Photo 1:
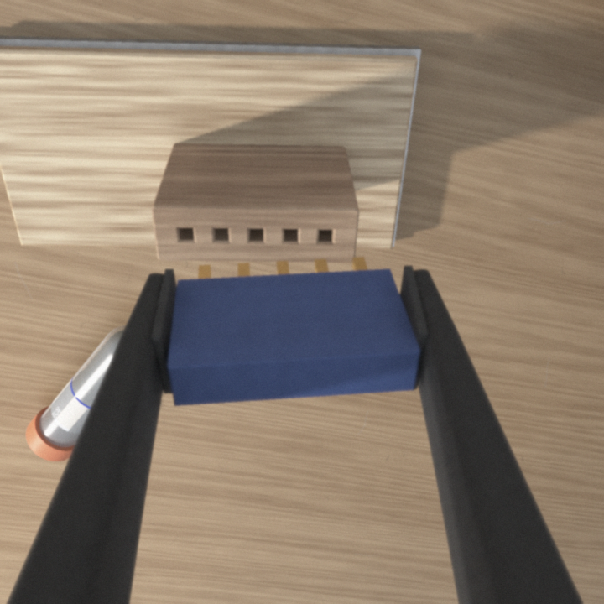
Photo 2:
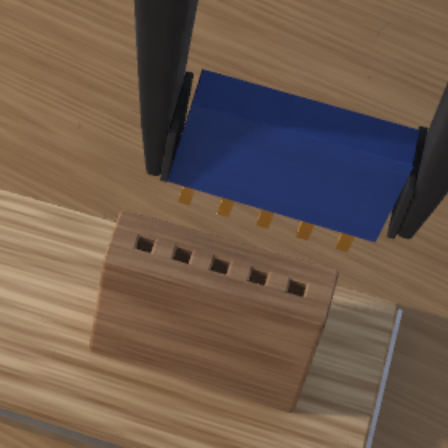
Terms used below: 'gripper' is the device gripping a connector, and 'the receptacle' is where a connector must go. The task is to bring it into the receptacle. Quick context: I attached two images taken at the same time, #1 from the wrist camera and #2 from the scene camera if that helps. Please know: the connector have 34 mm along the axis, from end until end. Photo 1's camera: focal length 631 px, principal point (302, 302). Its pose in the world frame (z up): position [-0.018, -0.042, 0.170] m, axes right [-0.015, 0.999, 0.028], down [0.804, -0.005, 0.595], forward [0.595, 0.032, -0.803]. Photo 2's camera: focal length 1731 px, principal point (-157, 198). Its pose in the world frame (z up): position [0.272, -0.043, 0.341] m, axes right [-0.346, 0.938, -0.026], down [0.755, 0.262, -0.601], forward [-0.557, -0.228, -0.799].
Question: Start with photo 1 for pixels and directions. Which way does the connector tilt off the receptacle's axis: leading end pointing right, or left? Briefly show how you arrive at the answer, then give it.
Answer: Leading end at (282, 265)
30 mm back along its center line: (293, 362)
If it were straight, that would be at (282, 362)
The difference has a component of 11.1 px right
At about 5.84 px/mm, that's 11.1 / 5.84 = 1.9 mm
Its back end leans asin(1.9 / 30) = 4° that way, so its leading end points left
=> left
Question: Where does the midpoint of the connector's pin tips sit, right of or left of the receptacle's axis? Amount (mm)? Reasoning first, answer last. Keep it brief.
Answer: Leading end at (282, 265), receptacle at (256, 235)
Gap along the axis ≈ 15.3 mm
Pushed straight in, it lands at (282, 229)
Its miss has a component of 25.5 px right
Scale that way ≈ 4.37 px/mm
Offset = 25.5 / 4.37 = 5.8 mm
=> 5.8 mm right
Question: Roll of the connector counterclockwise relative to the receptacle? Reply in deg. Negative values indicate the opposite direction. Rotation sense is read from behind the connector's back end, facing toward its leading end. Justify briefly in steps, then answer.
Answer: Across its leading end, its midline runs from (199, 269) to (363, 261)
Matched to the receptacle, that would run from (199, 267) to (363, 263)
So it's rolled about 2° counterclockwise
=> +2
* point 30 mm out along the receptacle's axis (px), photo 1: (251, 315)
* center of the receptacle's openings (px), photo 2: (220, 265)
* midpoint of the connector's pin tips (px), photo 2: (263, 222)
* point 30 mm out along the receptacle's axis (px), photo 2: (243, 176)
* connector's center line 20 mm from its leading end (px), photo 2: (287, 162)
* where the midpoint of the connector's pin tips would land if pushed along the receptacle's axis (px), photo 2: (250, 266)
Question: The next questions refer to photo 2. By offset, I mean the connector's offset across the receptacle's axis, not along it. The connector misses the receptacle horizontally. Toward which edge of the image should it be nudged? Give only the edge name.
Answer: left
